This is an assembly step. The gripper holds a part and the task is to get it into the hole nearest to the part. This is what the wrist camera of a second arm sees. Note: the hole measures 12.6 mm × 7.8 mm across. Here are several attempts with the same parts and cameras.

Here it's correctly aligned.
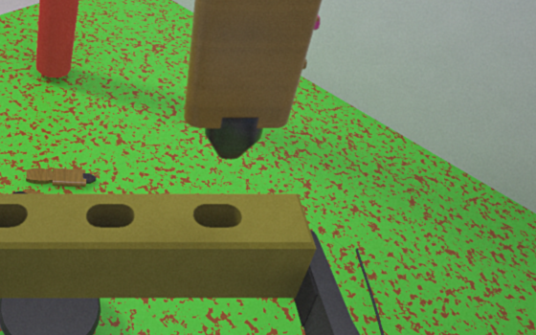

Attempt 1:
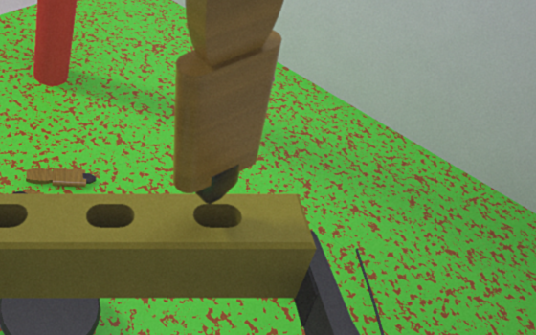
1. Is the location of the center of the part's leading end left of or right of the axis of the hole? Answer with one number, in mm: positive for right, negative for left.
-2.1
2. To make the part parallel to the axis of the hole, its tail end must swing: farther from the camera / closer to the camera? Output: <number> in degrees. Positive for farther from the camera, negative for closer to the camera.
4
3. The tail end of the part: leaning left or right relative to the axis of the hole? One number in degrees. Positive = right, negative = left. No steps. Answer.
-2
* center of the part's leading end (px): (212, 196)

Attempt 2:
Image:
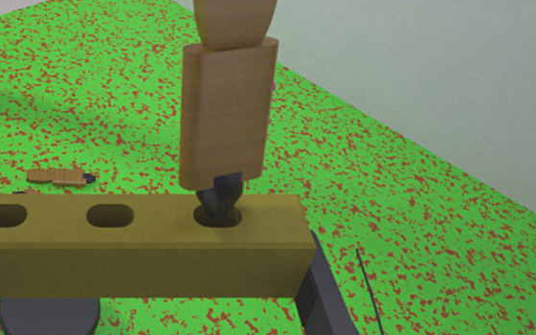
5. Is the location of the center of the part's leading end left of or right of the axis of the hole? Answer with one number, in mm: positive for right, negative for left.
-0.1
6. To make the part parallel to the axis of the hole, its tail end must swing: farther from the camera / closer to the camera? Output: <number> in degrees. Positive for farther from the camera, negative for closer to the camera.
-14
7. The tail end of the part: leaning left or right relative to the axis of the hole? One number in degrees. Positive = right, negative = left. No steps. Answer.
-5
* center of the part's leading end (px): (217, 213)

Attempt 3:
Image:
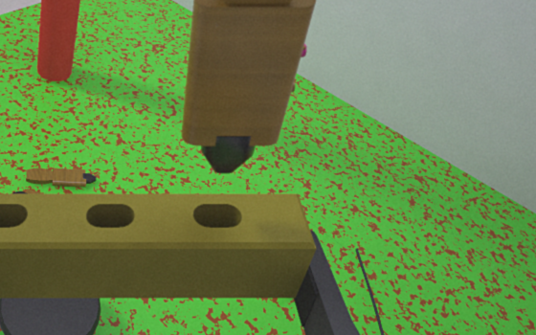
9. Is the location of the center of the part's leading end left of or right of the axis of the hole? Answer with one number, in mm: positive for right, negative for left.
-0.6
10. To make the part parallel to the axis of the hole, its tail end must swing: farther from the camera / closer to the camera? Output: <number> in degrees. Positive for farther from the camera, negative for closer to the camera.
0
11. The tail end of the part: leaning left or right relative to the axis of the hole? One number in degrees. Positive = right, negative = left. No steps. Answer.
0
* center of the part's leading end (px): (223, 168)

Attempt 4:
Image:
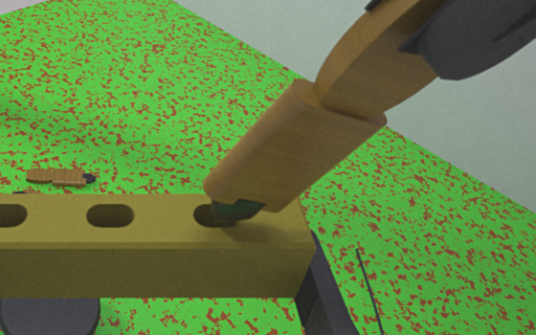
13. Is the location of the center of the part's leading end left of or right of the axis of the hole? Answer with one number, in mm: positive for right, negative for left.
0.7
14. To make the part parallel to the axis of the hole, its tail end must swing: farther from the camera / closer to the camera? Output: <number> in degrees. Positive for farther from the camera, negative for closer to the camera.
1
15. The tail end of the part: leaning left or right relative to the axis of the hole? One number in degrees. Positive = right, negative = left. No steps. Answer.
24
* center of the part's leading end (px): (219, 216)

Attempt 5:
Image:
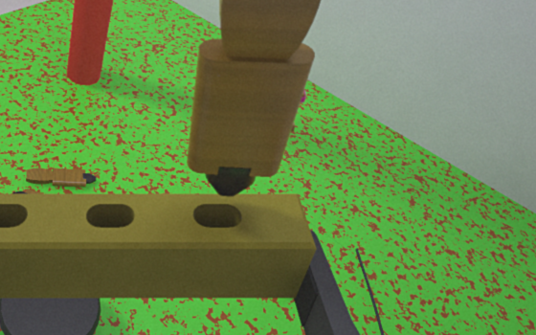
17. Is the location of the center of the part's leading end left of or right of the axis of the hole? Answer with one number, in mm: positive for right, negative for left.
1.2
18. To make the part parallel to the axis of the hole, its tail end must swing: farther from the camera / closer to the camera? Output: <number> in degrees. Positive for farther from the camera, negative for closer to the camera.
4
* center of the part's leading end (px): (226, 191)
